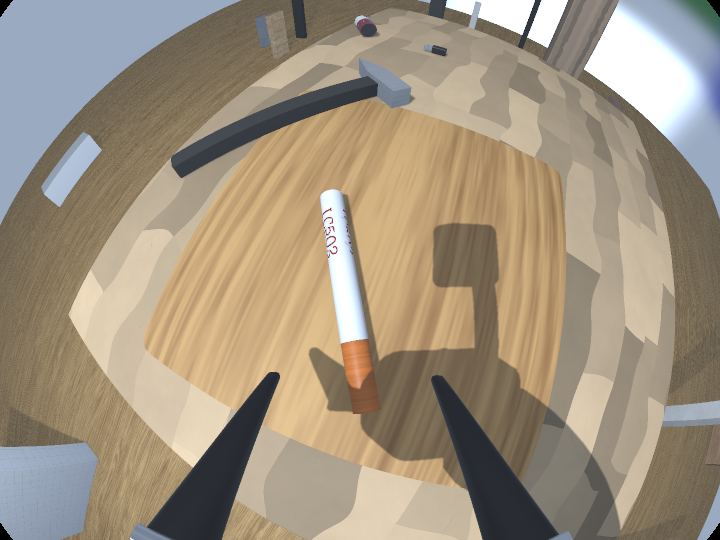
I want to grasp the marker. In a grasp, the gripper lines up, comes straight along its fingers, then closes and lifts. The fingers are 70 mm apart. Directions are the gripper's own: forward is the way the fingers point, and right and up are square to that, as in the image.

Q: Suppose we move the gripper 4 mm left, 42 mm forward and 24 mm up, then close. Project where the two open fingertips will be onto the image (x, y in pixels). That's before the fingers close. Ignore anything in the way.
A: (288, 298) and (412, 300)

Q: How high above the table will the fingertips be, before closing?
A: 16 mm

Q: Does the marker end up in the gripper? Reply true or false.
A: false

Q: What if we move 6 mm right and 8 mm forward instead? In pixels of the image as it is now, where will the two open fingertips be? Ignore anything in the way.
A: (296, 367) and (439, 369)

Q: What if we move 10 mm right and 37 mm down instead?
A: (307, 431) and (437, 431)

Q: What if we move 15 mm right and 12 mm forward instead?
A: (315, 363) and (453, 363)

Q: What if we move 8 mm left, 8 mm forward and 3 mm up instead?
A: (267, 360) and (412, 365)
